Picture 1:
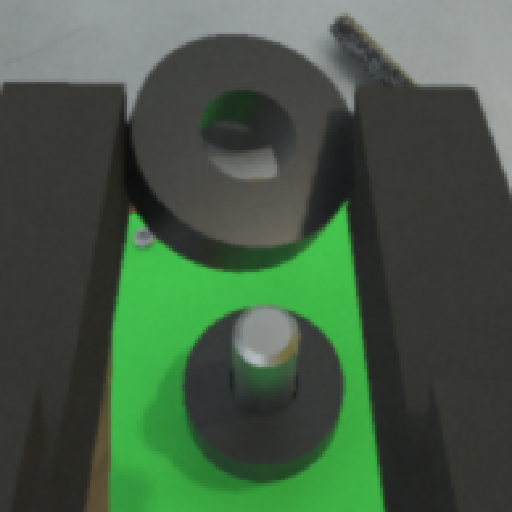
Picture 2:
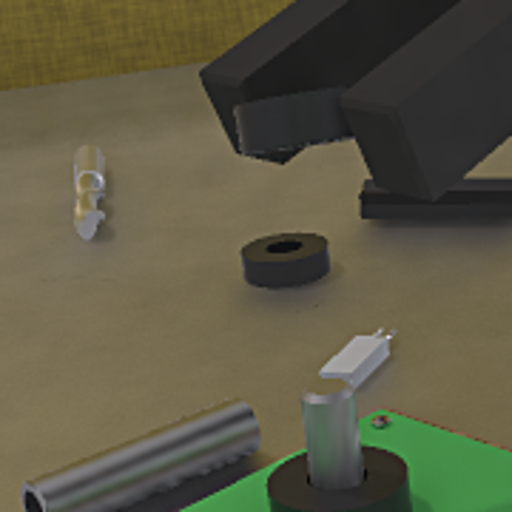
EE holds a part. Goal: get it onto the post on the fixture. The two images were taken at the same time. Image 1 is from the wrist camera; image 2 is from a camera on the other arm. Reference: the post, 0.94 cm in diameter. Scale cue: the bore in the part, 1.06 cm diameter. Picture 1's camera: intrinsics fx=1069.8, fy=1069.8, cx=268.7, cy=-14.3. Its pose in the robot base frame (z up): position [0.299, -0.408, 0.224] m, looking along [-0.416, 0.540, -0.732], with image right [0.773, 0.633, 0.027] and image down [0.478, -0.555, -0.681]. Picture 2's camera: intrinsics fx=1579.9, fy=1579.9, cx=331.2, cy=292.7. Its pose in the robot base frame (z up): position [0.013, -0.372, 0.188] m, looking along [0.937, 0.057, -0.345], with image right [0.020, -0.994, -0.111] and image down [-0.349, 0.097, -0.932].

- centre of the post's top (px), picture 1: [266, 331]
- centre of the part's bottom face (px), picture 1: [231, 164]
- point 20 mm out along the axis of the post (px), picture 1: [270, 261]
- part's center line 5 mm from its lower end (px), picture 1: [242, 145]
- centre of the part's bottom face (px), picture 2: [319, 143]
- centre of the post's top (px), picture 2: [326, 386]
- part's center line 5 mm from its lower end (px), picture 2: [314, 112]
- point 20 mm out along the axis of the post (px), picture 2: [312, 275]
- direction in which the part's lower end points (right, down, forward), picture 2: [0.15, 0.99, 0.08]
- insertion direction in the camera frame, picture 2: [0.11, 0.93, 0.34]
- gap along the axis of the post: 4.3 cm
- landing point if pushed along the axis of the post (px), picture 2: [348, 392]
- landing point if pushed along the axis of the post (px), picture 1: [230, 336]

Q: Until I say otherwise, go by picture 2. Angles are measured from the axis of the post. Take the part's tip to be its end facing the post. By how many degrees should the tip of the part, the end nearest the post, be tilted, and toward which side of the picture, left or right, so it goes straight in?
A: 2° to the left

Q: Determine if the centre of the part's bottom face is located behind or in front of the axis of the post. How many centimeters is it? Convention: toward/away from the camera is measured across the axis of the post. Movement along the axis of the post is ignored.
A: 0.4 cm in front

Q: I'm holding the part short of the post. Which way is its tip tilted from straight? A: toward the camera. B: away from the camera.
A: A

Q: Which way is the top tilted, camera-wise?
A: Away from the camera.

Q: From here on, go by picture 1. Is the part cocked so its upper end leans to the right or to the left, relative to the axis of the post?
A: right

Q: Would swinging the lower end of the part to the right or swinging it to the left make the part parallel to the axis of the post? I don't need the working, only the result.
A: right
